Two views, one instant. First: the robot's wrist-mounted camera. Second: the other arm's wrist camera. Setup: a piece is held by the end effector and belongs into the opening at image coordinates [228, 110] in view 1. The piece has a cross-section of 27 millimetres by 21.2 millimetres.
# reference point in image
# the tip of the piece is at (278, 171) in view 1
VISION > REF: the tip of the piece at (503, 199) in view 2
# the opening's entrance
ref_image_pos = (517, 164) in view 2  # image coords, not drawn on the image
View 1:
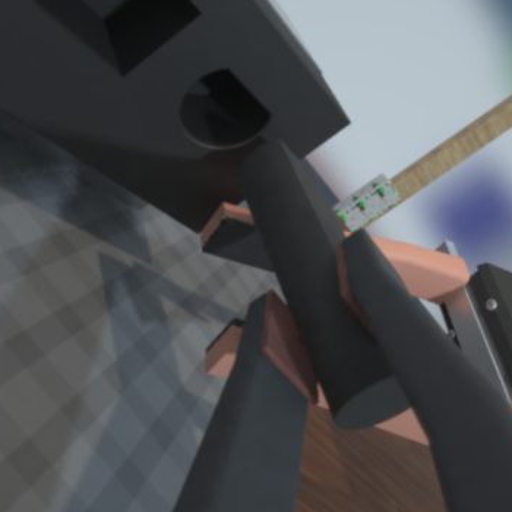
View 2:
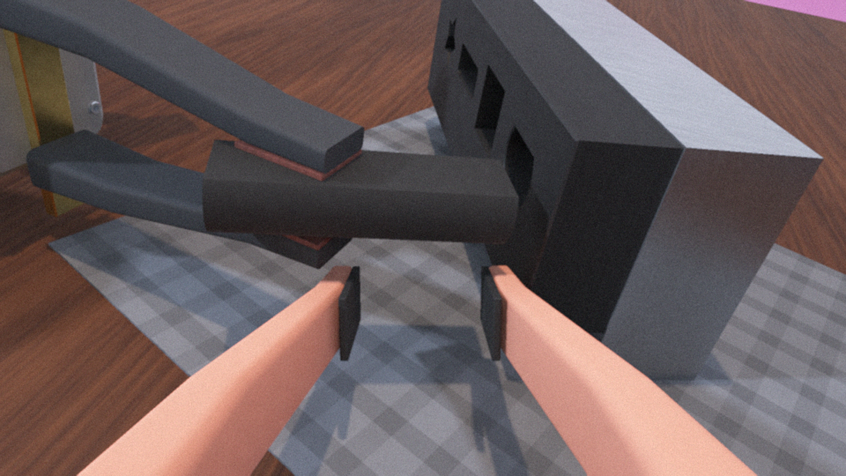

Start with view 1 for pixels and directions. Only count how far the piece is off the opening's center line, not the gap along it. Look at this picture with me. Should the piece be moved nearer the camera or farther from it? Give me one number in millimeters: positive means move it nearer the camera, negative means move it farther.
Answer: +22 mm
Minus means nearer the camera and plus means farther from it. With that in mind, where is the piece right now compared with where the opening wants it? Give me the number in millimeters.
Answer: +22 mm
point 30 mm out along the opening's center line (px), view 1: (256, 176)
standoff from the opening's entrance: 11 mm
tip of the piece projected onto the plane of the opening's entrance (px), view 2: (536, 201)
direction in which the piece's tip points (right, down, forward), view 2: [0.98, 0.04, 0.20]
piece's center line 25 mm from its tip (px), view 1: (304, 226)
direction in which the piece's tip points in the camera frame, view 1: [-0.38, -0.73, 0.57]
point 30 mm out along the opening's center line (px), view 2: (429, 158)
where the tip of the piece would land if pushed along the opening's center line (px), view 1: (268, 150)
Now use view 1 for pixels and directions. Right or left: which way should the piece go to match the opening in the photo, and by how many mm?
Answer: Left, 7 mm
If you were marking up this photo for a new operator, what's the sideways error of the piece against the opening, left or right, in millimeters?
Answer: Right, 7 mm
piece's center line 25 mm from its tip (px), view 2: (421, 195)
